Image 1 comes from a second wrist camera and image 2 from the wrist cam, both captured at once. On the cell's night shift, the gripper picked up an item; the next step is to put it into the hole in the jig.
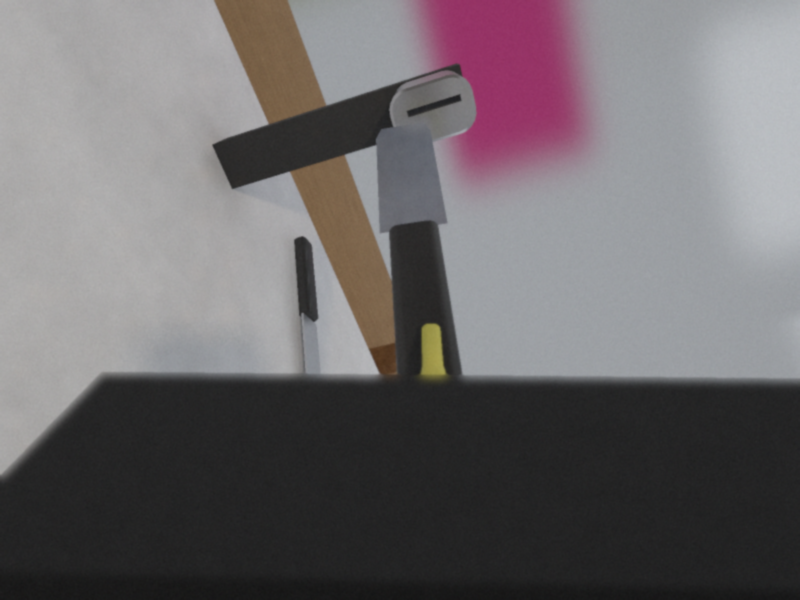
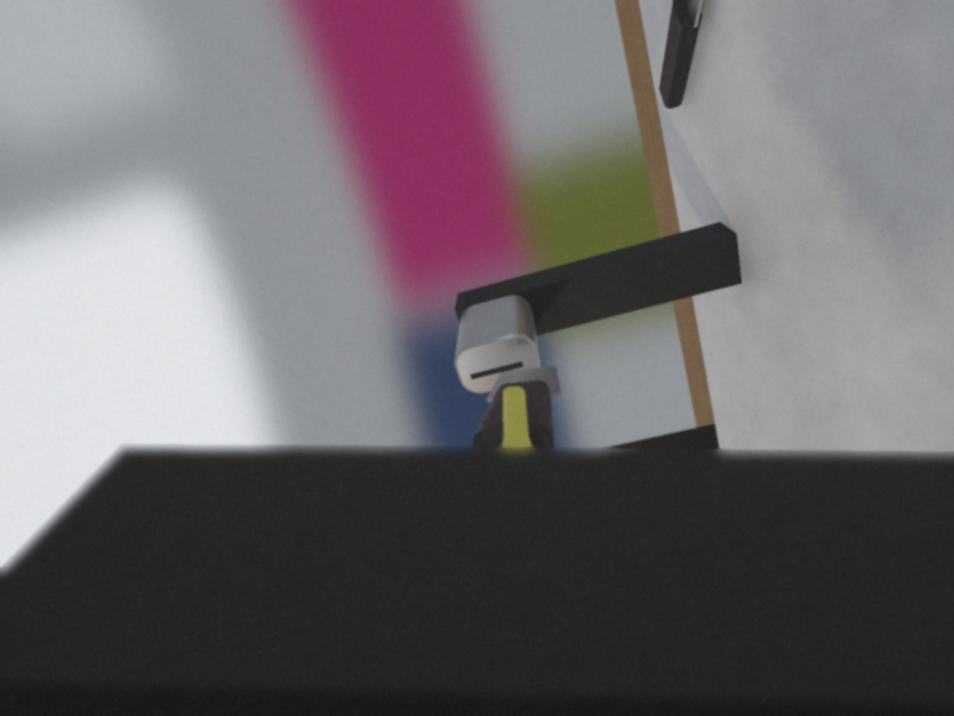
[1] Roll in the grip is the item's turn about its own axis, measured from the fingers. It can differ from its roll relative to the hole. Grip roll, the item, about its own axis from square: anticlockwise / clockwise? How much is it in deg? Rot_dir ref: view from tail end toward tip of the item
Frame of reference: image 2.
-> Anticlockwise, 9°
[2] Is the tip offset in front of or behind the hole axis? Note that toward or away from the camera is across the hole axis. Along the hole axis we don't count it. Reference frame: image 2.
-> In front
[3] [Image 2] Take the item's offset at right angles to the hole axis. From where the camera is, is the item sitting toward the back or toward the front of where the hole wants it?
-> front
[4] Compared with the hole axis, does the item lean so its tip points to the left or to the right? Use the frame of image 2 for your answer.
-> Right
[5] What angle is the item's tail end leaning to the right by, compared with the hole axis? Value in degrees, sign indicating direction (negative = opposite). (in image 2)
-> -3
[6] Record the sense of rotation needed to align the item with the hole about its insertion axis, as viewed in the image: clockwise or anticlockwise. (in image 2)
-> anticlockwise
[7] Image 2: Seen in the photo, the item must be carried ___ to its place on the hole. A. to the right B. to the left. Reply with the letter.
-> B
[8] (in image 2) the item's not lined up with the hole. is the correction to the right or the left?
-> to the left
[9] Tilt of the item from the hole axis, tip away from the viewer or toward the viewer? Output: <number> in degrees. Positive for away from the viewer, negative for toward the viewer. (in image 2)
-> 21
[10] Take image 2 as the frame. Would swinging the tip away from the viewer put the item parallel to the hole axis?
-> No
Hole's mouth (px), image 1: (433, 105)
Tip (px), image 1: (402, 126)
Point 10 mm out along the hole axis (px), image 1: (434, 108)
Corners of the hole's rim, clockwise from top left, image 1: (406, 110), (460, 93), (461, 100), (408, 117)
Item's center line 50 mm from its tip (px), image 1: (410, 197)
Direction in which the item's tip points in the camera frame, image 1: [-0.05, -0.74, 0.67]
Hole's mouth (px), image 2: (496, 370)
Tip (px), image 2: (528, 369)
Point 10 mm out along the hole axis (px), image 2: (496, 381)
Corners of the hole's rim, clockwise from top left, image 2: (469, 374), (522, 361), (523, 366), (471, 379)
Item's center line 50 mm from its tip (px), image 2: (525, 387)
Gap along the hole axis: 11.6 mm
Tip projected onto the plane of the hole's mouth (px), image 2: (527, 356)
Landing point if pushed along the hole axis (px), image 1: (403, 122)
